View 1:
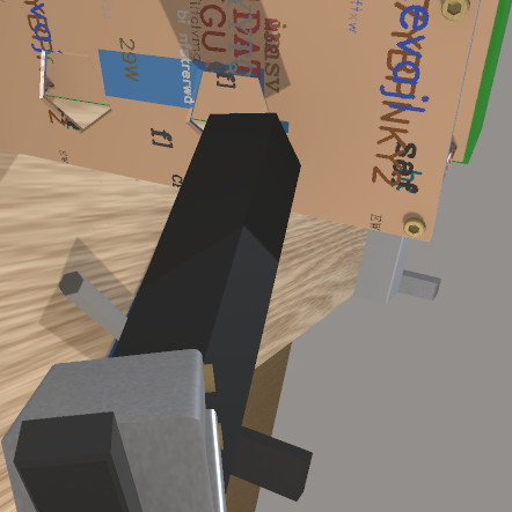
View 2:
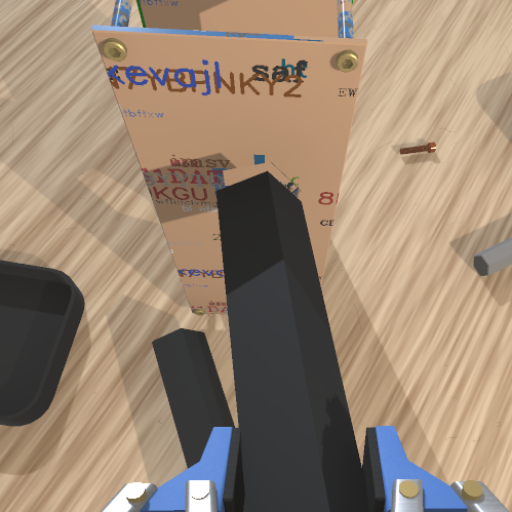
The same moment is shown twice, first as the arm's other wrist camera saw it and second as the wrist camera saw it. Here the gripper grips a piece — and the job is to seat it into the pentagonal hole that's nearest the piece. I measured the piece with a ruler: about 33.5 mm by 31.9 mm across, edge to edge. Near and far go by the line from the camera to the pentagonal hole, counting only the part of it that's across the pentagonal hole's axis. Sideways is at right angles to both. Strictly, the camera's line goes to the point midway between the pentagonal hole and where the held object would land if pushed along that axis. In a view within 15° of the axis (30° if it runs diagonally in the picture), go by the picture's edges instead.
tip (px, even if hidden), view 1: [248, 148]
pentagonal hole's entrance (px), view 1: [229, 115]
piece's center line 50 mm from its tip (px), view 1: [213, 259]
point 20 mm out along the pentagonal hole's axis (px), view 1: [203, 140]
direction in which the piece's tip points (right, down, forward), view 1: [0.27, -0.73, 0.62]
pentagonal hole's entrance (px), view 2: [257, 189]
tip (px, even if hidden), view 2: [256, 205]
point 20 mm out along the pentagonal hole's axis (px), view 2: [256, 229]
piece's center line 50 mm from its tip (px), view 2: [272, 307]
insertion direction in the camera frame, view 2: [-0.01, -0.93, 0.38]
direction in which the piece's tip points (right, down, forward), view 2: [-0.16, -0.82, 0.55]
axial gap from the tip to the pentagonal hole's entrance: 19.2 mm
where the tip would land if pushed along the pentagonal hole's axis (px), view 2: [258, 165]
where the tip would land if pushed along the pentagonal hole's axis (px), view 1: [271, 123]

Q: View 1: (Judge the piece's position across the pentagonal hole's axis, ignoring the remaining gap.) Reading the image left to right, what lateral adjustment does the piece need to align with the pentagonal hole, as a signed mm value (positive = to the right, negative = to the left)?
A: -12.4 mm

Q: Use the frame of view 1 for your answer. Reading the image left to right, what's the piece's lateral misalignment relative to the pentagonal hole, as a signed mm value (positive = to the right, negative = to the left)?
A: +12.4 mm

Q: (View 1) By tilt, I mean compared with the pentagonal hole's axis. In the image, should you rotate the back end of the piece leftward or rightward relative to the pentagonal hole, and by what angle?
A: Leftward, 15°

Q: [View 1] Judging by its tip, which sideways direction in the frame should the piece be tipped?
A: Right

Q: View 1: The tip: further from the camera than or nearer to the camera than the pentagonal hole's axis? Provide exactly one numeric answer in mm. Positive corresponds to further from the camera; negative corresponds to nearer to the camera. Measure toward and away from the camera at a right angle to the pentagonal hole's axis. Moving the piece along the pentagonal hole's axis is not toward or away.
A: -9.5

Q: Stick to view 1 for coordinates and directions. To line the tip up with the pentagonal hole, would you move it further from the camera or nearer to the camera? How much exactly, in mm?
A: further, 9.5 mm

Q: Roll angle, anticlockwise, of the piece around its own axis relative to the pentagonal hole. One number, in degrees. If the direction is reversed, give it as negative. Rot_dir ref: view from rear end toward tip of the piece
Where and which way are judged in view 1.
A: 3

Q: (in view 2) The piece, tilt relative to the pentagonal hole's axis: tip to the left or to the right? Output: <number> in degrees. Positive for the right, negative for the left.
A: -8

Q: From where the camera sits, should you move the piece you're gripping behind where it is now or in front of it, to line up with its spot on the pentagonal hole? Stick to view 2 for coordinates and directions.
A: Behind

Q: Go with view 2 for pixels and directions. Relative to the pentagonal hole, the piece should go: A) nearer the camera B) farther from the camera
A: B
